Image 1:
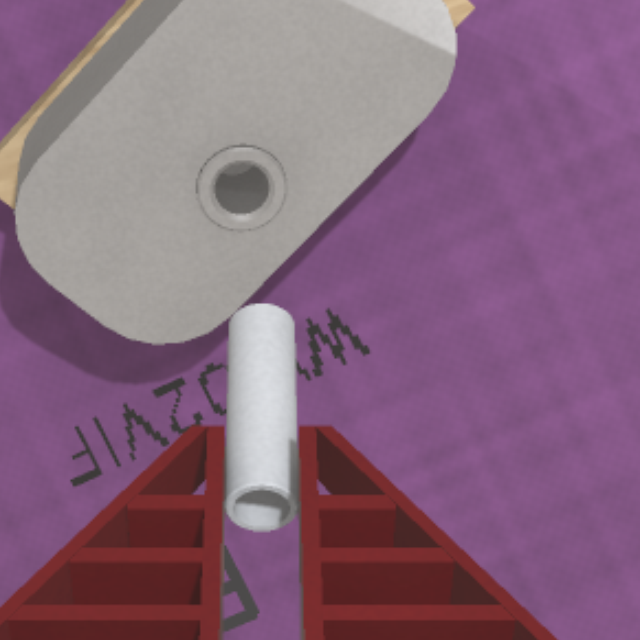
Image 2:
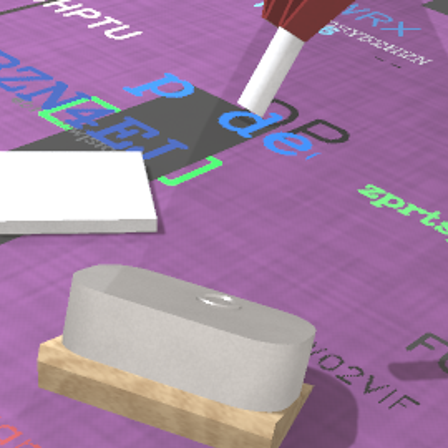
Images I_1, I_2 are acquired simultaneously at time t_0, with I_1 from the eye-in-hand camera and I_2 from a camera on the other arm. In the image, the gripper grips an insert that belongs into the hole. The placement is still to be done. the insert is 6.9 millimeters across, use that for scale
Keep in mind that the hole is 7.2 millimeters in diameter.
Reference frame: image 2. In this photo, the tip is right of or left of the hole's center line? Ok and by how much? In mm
left, 2.7 mm
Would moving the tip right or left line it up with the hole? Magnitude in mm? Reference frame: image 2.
right, 2.7 mm
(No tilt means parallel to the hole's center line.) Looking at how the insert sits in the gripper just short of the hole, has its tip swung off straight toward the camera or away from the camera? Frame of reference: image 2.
Its tip has swung 2.5° toward the camera.
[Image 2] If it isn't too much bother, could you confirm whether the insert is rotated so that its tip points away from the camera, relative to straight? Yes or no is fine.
No
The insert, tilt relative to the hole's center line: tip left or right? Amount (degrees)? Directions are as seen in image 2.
left, 17.4 degrees
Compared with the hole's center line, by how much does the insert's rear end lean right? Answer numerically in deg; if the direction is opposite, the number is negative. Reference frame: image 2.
17.4
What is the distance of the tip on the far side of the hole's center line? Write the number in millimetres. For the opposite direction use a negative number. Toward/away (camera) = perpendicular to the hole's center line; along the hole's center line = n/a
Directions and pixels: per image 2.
-3.6
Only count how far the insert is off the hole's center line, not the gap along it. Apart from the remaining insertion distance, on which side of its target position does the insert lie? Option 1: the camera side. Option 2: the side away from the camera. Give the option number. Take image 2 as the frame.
1
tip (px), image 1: (261, 328)
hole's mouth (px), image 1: (242, 190)
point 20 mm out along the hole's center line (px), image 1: (256, 252)
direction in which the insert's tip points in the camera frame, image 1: [0.00, -0.67, 0.74]
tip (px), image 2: (249, 110)
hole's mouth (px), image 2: (219, 298)
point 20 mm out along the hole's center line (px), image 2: (236, 223)
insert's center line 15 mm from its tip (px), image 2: (281, 53)
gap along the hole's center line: 48.1 mm
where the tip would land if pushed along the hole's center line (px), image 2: (208, 300)
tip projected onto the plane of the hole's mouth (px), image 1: (226, 162)
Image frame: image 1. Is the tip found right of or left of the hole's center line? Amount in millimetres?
left, 1.3 mm
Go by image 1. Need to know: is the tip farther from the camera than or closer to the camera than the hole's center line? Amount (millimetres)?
closer, 4.3 mm
